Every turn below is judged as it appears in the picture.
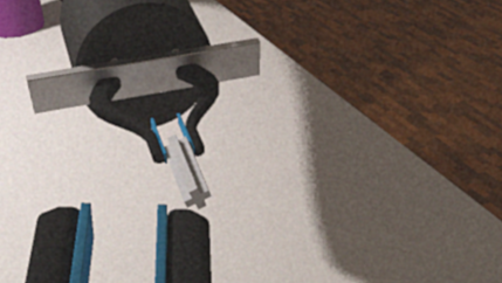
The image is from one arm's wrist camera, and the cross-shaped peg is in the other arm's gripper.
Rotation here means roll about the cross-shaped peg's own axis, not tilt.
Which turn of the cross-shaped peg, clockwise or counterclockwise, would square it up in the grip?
Clockwise
